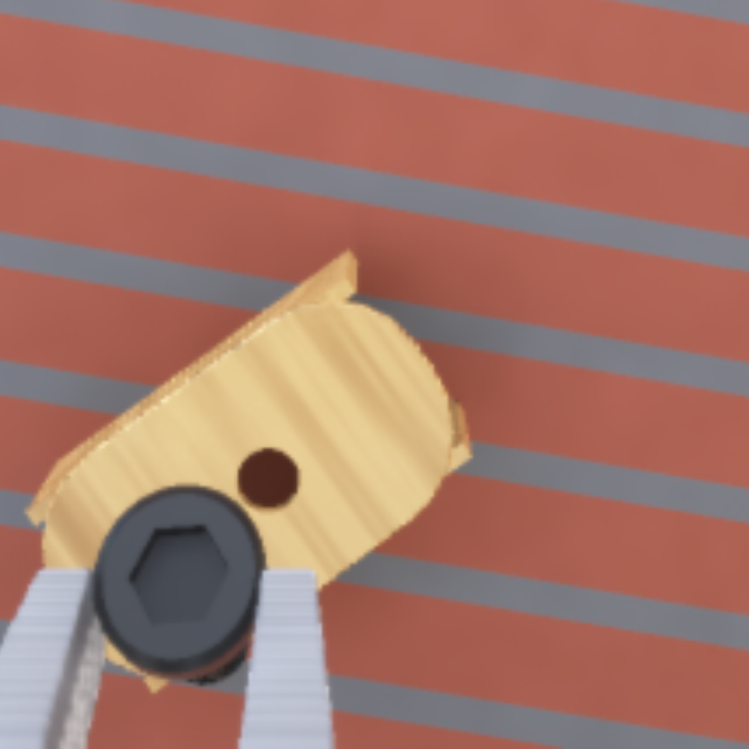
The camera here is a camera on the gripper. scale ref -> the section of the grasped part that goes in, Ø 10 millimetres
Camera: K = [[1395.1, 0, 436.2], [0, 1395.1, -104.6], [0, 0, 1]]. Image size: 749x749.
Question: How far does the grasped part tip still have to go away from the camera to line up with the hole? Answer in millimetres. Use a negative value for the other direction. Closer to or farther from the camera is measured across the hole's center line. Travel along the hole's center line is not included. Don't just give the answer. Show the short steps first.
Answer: Tip at (208, 637), hole at (268, 480)
Gap along the axis ≈ 79.1 mm
Pushed straight in, it lands at (264, 416)
Its miss has a component of 62.2 px toward the camera
Scale that way ≈ 5.91 px/mm
Offset = 62.2 / 5.91 = 10.5 mm
Answer: 10.5
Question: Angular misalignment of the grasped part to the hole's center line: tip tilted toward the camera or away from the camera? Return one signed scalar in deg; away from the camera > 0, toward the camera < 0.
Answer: 31
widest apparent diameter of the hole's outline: 65 px
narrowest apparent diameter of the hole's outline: 63 px
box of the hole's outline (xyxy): [236, 448, 299, 512]
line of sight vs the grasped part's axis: 7°
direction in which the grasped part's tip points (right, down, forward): [-0.08, 0.56, 0.82]
